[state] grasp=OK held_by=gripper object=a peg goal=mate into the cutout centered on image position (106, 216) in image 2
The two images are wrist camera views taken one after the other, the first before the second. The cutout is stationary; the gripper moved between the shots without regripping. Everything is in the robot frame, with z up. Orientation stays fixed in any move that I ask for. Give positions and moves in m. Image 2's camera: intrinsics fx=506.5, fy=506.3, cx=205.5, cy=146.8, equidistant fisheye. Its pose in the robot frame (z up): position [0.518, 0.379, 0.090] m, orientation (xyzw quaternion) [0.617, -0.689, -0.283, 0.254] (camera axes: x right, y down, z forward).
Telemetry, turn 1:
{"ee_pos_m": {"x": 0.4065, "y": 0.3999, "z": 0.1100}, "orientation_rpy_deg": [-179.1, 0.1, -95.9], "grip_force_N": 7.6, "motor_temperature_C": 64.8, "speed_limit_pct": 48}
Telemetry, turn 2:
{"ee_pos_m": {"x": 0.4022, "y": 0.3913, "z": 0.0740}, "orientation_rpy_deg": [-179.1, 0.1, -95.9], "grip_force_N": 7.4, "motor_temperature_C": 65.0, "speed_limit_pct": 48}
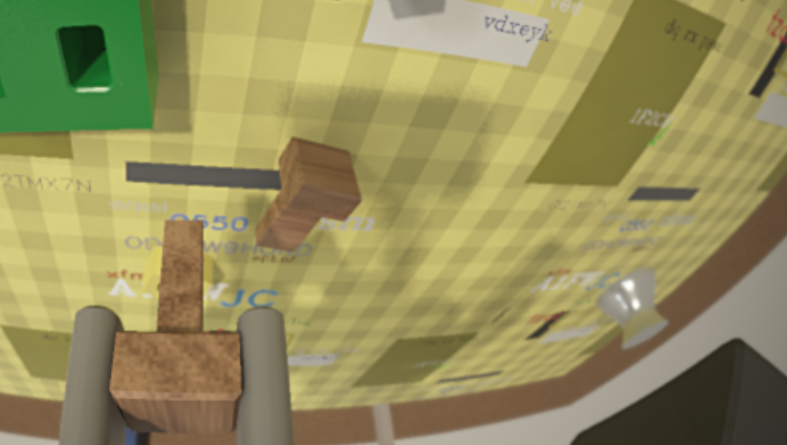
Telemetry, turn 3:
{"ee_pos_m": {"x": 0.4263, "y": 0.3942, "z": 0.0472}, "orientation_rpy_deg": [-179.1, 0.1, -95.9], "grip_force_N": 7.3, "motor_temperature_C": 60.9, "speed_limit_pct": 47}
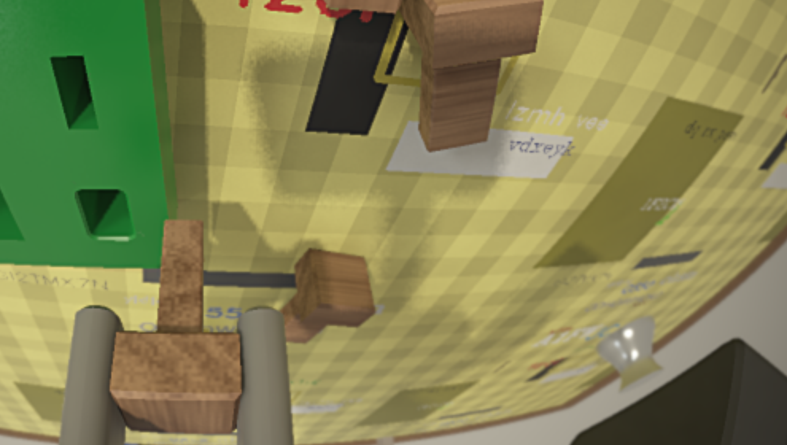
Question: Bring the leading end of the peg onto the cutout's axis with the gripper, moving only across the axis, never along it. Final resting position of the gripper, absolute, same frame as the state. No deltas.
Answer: {"x": 0.4336, "y": 0.4111, "z": 0.0472}
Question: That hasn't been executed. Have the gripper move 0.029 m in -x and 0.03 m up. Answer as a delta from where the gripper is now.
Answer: {"x": -0.0290, "y": 0.0000, "z": 0.0300}
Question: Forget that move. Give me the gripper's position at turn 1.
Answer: {"x": 0.4065, "y": 0.3999, "z": 0.1100}
